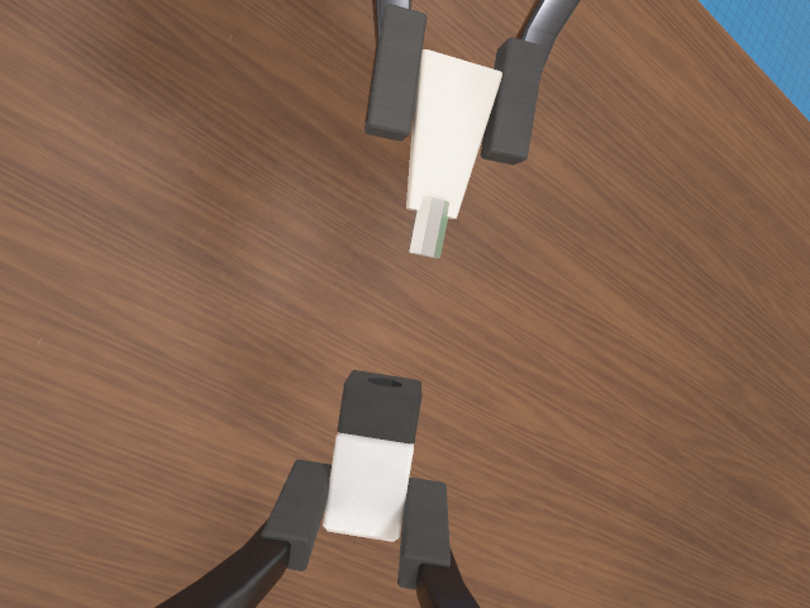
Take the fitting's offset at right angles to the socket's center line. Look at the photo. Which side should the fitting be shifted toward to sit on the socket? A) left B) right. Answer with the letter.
A

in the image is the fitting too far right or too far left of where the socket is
too far right

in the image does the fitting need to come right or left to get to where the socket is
left

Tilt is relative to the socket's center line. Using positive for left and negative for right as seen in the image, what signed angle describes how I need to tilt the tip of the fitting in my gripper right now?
-2°
